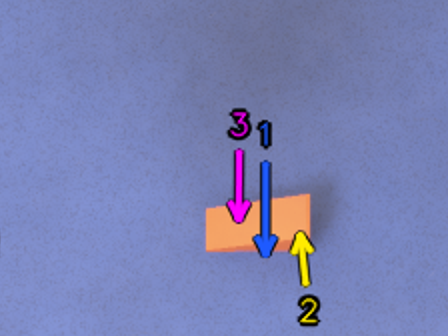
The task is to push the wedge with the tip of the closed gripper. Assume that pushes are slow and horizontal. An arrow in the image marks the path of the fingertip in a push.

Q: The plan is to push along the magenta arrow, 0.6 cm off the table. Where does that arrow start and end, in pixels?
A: From (239, 152) to (238, 219)

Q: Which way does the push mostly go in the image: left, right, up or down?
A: down

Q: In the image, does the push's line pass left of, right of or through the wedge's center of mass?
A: Left of it

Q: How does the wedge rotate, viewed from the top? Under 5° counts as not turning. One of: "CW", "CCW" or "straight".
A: CCW
